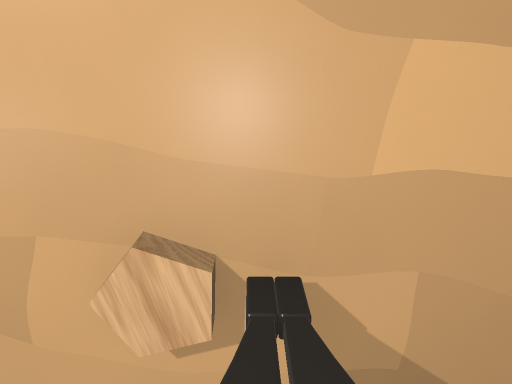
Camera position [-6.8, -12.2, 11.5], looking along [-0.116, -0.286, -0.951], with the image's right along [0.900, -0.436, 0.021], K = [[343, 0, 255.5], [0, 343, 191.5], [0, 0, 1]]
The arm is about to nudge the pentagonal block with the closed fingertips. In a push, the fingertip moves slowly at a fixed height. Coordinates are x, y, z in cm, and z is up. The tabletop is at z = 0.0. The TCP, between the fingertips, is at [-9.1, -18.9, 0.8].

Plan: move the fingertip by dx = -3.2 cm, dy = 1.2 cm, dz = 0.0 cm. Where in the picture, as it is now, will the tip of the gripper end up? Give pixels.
[179, 296]

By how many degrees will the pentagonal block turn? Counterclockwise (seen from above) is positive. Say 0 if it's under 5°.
0
